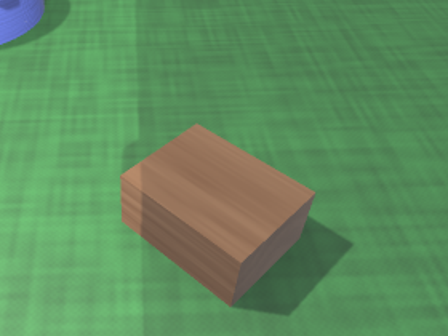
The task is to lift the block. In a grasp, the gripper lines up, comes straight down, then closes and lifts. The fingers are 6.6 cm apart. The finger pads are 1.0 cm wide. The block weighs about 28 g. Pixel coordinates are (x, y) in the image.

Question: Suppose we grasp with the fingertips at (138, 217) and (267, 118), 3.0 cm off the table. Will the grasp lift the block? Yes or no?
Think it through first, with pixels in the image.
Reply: Way in: clear.
Between the pads: nothing. They close 0.6 cm short of it.
Answer: No
